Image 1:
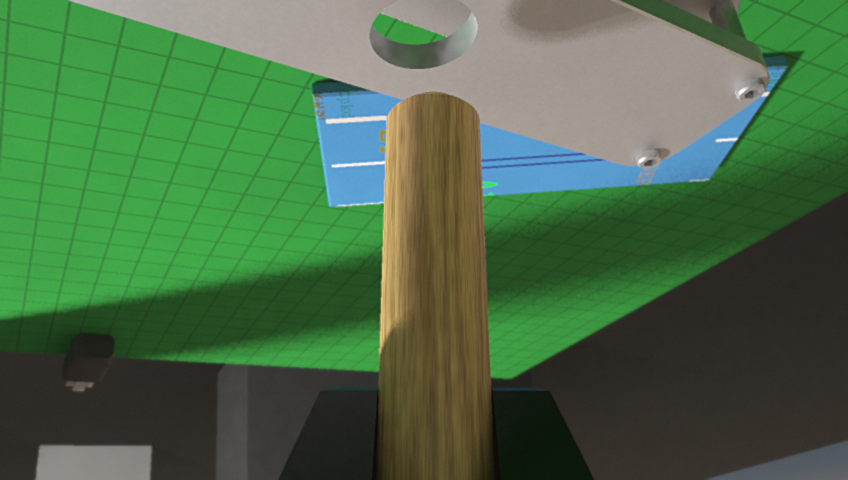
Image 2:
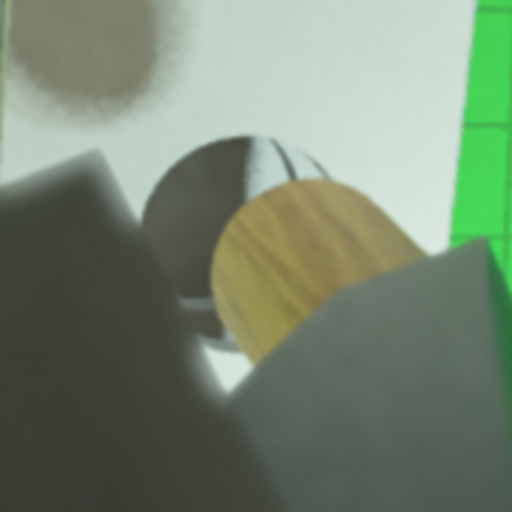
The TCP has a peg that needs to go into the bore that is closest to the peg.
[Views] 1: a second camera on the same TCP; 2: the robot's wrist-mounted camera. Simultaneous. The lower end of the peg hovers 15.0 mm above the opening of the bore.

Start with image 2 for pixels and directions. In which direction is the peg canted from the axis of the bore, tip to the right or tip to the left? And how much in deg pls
1° left
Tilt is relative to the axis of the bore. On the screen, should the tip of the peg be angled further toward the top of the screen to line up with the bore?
No
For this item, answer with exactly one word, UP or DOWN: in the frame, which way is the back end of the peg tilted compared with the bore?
DOWN
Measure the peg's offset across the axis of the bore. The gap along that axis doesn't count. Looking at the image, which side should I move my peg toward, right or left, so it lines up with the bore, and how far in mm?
Left, 1.5 mm
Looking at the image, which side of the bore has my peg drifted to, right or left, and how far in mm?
Right, 1.5 mm
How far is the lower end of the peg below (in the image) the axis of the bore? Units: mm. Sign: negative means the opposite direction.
-0.7
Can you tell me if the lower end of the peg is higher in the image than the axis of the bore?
Yes
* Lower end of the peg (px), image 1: (433,113)
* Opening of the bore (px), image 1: (423,34)
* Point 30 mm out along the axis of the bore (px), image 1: (443,189)
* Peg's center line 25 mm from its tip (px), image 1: (433,252)
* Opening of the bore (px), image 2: (247,246)
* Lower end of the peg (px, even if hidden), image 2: (303,267)
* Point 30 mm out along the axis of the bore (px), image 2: (327,314)
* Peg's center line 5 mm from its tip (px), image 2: (318,285)
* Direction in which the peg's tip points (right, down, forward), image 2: [-0.31, -0.38, 0.87]
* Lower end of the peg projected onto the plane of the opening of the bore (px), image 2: (264,237)
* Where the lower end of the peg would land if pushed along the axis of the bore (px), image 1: (423,40)
